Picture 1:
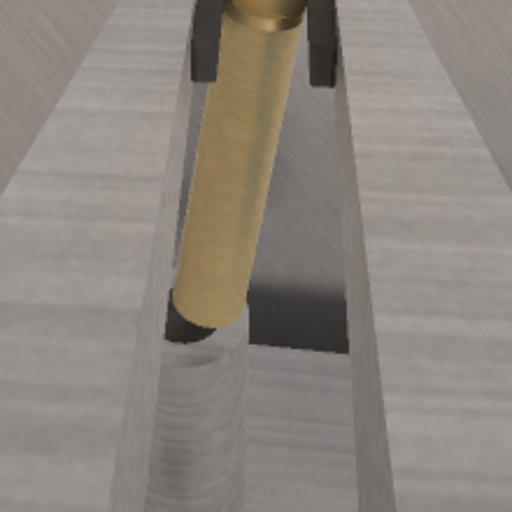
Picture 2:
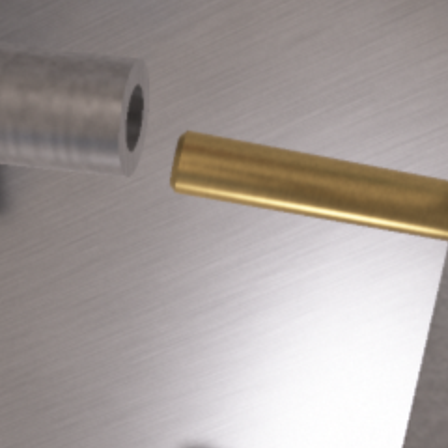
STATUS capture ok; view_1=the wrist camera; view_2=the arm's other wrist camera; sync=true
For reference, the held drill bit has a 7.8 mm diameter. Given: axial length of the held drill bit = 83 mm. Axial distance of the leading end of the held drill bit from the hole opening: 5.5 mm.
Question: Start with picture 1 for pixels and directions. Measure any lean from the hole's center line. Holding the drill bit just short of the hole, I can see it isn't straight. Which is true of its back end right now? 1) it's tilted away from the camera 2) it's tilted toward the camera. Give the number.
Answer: 1

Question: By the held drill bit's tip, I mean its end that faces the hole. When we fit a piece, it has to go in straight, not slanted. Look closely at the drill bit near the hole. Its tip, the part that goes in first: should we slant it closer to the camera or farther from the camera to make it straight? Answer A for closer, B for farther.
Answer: B

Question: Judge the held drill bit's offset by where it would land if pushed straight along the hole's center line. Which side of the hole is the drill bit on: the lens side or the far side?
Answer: the lens side

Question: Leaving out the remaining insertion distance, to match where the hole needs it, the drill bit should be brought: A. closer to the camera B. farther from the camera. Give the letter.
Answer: B

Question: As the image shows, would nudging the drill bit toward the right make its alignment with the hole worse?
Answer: Yes

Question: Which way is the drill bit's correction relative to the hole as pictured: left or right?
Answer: Left

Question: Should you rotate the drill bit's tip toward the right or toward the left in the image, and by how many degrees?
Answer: Toward the right, 8°

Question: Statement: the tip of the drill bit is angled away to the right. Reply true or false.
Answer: false
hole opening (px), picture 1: (184, 314)
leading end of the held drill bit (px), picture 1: (207, 304)
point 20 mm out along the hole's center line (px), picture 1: (183, 172)
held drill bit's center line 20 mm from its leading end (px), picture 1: (235, 153)
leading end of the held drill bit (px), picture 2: (175, 160)
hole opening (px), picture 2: (134, 118)
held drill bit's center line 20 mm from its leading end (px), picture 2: (338, 190)
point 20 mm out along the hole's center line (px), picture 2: (301, 136)
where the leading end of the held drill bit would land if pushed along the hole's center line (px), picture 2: (128, 155)
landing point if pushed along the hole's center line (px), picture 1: (207, 342)

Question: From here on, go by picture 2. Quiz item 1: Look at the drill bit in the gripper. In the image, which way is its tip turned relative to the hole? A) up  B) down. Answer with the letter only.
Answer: A

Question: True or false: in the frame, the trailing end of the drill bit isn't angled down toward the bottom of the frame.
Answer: False
